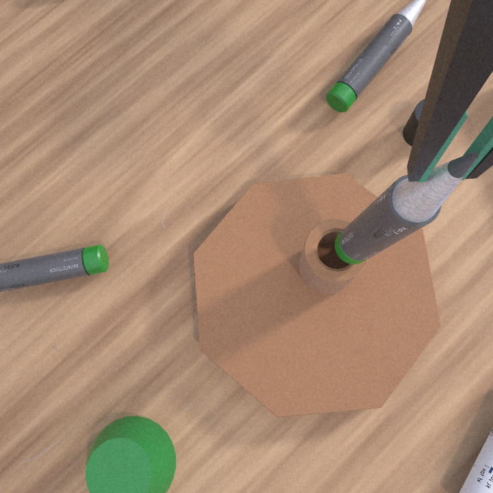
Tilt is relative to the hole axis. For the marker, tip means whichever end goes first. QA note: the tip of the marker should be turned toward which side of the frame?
Right

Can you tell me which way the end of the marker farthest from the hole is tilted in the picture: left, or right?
Right

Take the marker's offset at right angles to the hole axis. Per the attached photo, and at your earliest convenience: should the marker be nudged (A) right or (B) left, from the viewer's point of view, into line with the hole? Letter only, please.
B

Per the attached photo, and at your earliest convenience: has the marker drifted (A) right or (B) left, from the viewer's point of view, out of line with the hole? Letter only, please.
A
